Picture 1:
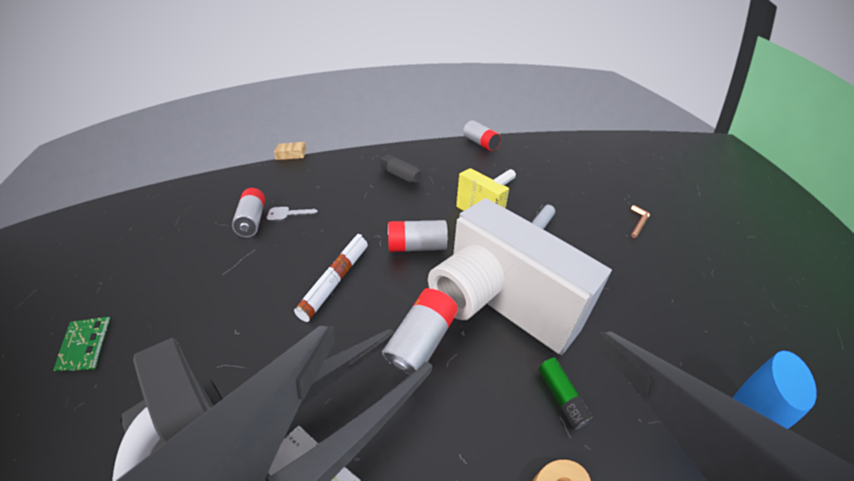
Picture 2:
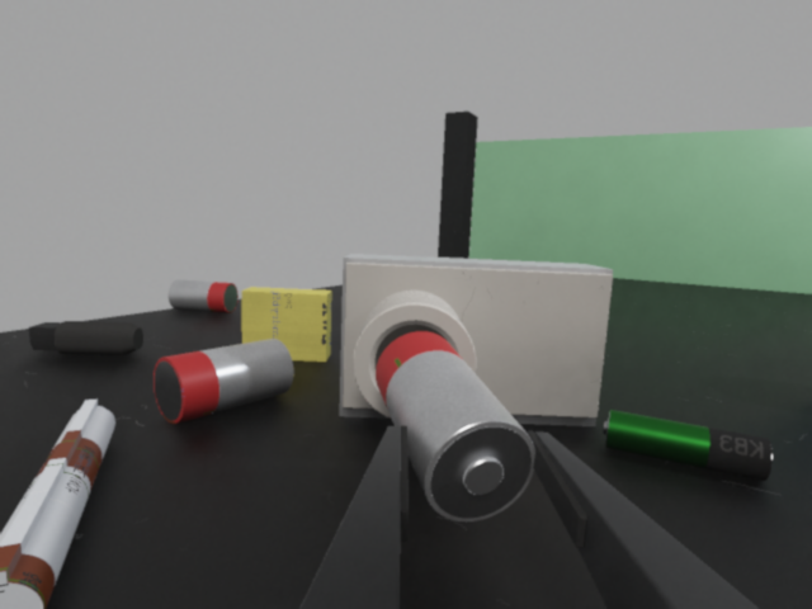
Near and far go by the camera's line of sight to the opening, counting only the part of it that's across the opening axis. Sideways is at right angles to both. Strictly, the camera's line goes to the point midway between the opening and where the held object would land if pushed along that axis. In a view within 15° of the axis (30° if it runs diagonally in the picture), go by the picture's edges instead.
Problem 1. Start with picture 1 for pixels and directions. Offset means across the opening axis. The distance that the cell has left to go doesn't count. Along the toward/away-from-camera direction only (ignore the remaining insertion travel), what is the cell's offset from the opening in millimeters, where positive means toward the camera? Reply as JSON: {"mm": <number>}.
{"mm": 1.0}
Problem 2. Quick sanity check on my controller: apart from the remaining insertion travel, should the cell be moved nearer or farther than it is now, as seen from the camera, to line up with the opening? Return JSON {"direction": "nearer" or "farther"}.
{"direction": "farther"}
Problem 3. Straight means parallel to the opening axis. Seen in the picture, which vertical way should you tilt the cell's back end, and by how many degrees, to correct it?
Up, 18°
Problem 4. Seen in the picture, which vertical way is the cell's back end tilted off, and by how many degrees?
Down, 18°
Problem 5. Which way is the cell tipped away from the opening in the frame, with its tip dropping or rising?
rising
